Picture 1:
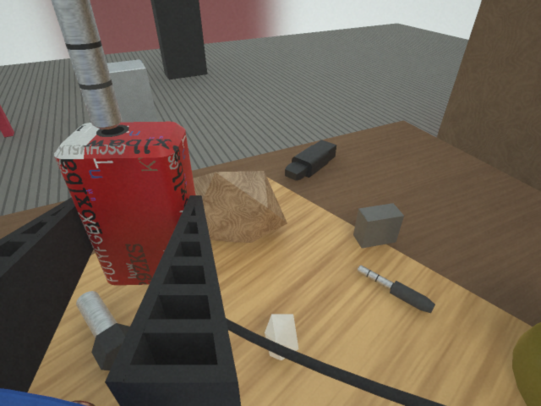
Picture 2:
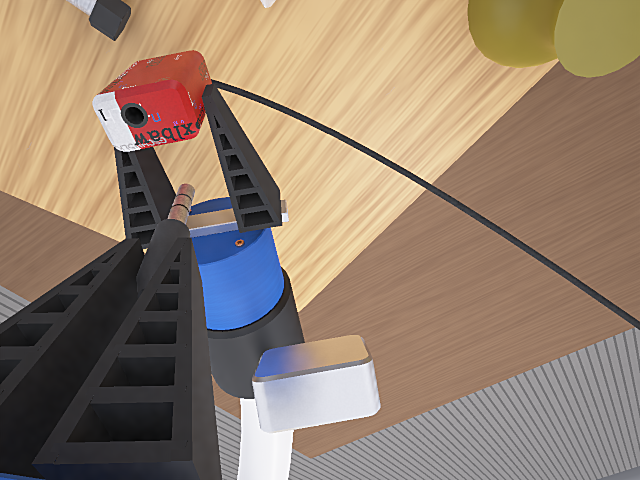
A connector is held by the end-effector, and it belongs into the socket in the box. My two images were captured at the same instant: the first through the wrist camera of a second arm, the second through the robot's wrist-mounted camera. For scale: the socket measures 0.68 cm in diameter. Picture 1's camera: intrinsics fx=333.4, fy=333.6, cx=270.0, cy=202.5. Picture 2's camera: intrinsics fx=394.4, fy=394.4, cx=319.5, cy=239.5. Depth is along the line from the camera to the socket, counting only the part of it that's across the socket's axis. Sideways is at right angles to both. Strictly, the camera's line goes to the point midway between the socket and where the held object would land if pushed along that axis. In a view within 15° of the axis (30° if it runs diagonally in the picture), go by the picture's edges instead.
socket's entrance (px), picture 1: (112, 130)
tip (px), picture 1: (108, 125)
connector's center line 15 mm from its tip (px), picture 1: (87, 54)
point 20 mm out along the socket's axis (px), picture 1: (93, 64)
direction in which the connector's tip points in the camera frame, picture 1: [0.00, 0.81, 0.58]
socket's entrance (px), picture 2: (134, 115)
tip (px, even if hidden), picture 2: (187, 189)
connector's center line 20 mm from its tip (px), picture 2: (178, 216)
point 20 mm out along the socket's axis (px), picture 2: (118, 135)
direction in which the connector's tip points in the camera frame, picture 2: [-0.11, -0.59, 0.80]
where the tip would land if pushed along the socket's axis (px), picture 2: (192, 174)
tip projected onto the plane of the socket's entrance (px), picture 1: (123, 175)

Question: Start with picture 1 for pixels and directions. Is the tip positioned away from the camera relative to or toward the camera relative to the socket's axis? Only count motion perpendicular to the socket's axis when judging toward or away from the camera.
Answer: toward

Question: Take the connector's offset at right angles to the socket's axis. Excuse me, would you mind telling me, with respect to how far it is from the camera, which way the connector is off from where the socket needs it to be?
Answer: Too near the camera

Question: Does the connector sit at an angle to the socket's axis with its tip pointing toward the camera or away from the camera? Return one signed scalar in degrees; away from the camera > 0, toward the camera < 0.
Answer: 0
